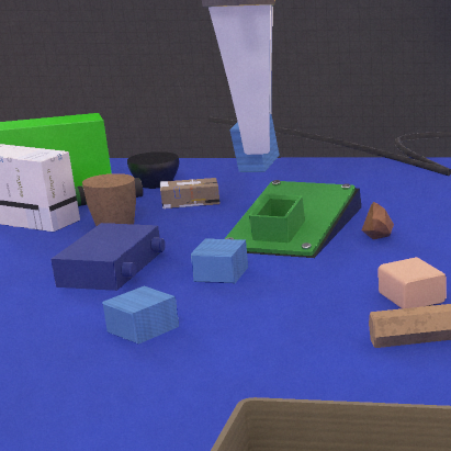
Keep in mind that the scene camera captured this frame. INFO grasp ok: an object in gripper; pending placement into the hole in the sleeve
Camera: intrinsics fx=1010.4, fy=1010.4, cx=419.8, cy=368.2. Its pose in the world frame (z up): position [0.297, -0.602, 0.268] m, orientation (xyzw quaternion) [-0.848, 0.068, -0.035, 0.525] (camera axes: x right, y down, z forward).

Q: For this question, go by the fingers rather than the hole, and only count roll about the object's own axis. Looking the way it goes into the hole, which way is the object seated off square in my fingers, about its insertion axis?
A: Clockwise

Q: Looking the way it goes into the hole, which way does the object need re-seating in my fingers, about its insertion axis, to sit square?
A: Counterclockwise

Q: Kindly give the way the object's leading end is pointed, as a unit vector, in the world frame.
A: [0.11, 0.11, -0.99]

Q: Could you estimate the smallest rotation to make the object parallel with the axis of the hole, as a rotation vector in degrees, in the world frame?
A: [1, 3, 0]

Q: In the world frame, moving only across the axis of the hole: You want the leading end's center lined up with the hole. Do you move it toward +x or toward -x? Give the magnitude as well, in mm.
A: +x, 6.6 mm

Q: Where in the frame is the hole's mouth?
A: (275, 205)

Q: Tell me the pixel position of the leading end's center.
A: (259, 164)

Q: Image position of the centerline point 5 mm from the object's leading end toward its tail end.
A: (258, 157)

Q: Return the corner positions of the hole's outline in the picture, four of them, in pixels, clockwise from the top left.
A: (269, 195), (296, 197), (282, 215), (255, 213)

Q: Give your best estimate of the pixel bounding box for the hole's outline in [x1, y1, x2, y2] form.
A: [255, 195, 296, 215]

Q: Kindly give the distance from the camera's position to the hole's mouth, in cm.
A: 67.2 cm

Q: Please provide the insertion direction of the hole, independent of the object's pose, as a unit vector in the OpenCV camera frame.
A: [0.04, 0.82, 0.57]

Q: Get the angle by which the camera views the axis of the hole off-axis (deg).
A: 65°

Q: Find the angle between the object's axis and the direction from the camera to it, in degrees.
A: 69°

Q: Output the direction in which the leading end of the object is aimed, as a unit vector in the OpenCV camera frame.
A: [0.10, 0.82, 0.56]

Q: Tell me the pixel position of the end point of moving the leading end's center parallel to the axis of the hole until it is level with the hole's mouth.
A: (265, 206)

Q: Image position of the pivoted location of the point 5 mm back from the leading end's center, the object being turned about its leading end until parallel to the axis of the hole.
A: (258, 157)
